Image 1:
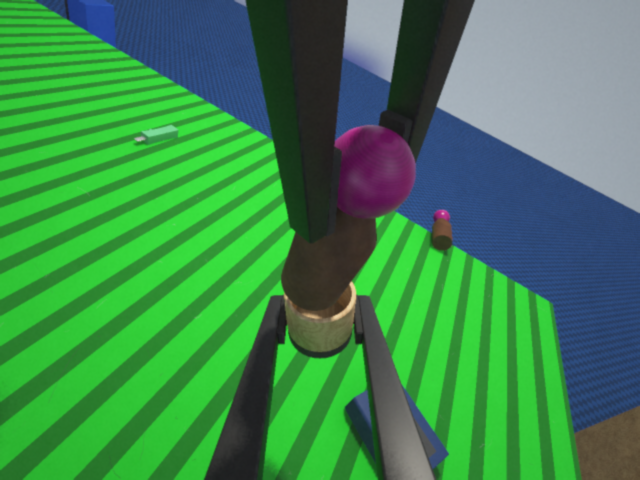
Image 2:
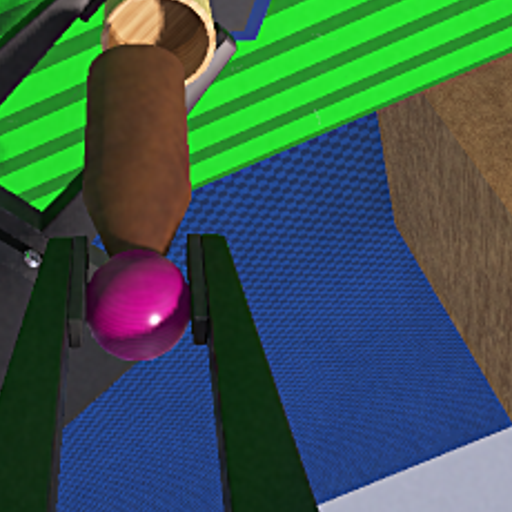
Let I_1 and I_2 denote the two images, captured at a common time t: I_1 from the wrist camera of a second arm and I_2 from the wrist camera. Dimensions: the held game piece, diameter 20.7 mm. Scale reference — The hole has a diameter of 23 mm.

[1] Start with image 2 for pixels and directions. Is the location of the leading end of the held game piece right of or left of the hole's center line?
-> Left
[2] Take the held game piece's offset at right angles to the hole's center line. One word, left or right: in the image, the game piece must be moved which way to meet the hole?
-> right
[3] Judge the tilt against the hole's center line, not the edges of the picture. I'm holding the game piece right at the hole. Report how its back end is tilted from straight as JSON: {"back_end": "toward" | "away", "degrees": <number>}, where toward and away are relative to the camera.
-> {"back_end": "away", "degrees": 21}
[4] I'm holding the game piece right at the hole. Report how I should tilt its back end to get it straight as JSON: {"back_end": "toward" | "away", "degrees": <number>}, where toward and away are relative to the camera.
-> {"back_end": "toward", "degrees": 21}
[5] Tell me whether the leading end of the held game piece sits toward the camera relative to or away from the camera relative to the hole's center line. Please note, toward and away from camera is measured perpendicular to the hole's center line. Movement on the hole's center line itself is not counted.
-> Away
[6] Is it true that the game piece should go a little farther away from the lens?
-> No
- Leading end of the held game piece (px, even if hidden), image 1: (311, 281)
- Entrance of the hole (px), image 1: (320, 291)
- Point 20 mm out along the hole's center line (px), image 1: (320, 251)
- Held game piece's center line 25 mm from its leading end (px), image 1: (332, 241)
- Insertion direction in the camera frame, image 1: [0.00, 0.75, 0.66]
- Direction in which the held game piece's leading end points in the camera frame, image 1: [-0.24, 0.53, 0.81]
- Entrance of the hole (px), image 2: (158, 43)
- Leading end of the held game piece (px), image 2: (136, 73)
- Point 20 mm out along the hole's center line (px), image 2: (160, 89)
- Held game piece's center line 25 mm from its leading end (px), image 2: (136, 173)
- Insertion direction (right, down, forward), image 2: [-0.03, -0.53, 0.85]
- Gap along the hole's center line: 11 mm
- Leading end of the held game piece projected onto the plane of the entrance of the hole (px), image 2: (136, 50)
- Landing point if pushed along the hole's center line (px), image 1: (312, 301)
